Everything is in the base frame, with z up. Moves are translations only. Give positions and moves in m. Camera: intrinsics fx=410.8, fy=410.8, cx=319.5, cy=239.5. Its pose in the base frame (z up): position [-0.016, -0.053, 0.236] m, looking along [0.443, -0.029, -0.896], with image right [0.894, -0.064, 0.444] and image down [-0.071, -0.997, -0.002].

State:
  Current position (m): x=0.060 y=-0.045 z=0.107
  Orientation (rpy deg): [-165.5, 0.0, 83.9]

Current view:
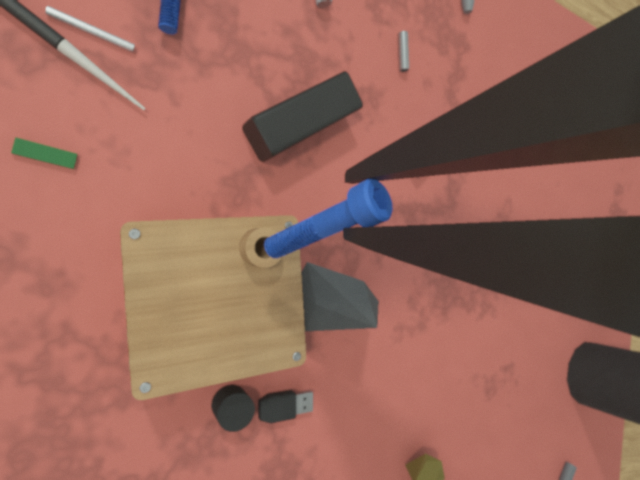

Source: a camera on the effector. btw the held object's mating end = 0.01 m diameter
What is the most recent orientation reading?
[-165.5, 0.0, 83.9]
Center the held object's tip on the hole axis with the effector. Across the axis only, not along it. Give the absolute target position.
x=0.064 y=-0.045 z=0.107
